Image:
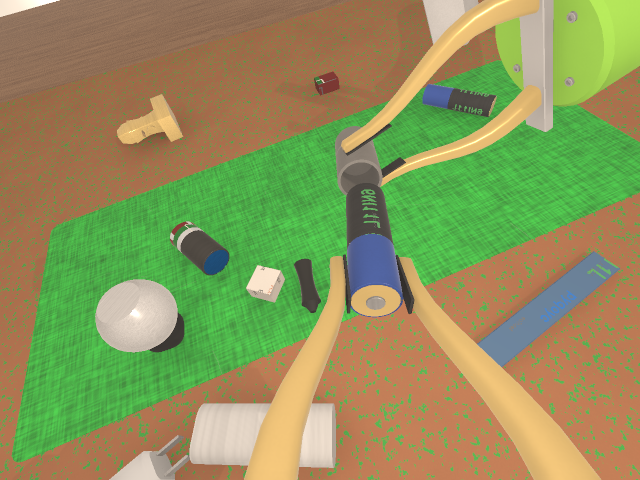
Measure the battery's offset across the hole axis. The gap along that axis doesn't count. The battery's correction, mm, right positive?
-1 mm
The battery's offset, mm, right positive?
1 mm
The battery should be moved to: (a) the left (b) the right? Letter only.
a
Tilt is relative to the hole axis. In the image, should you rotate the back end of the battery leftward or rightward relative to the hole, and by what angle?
Rightward, 2°
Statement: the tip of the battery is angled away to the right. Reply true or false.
true
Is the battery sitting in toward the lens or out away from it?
out
